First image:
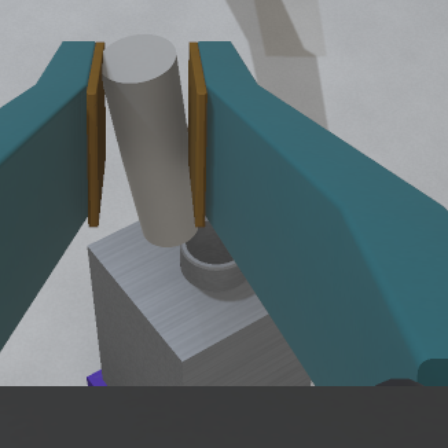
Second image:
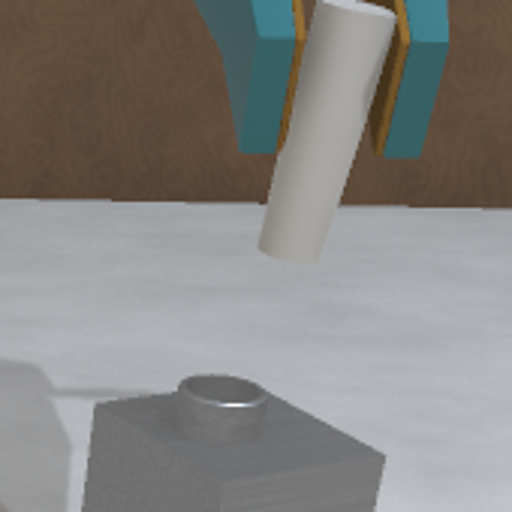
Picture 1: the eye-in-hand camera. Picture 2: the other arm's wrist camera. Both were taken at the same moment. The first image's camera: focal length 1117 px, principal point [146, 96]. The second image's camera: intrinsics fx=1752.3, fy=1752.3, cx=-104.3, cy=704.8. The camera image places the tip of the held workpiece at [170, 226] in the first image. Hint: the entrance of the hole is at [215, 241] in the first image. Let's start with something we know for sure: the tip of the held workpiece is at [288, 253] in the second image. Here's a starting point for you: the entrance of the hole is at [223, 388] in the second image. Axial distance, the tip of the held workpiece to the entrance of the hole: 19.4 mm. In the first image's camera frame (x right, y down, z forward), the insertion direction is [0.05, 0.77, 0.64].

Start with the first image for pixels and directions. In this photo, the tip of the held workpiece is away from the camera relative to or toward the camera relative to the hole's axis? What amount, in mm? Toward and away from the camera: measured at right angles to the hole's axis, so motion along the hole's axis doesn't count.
Toward, 14.0 mm
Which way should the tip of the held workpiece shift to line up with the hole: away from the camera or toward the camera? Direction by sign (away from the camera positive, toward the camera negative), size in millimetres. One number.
14.0
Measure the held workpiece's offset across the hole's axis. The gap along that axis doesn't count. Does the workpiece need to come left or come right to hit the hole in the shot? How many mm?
Right, 8.7 mm
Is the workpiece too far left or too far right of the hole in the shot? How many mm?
Left, 8.7 mm
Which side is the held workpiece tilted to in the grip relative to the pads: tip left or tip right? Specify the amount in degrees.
Right, 9 deg
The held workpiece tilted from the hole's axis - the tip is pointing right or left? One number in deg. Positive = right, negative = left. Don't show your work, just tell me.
6
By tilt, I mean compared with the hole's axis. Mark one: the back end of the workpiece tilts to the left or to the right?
left
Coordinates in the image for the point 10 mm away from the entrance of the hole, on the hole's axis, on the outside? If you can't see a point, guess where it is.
[215, 206]
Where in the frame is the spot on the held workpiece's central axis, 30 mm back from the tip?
[145, 101]
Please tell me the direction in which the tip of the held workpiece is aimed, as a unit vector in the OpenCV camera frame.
[0.15, 0.76, 0.63]
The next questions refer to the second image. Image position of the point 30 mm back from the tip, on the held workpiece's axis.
[340, 67]
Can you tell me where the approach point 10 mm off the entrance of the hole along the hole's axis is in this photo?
[233, 330]
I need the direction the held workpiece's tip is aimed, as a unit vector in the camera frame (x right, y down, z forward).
[-0.16, 0.85, 0.50]
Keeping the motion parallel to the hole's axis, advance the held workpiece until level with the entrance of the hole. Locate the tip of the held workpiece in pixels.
[268, 365]
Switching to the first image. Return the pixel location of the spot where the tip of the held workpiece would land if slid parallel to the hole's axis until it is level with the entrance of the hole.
[173, 295]
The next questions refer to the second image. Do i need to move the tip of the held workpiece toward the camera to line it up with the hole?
Yes
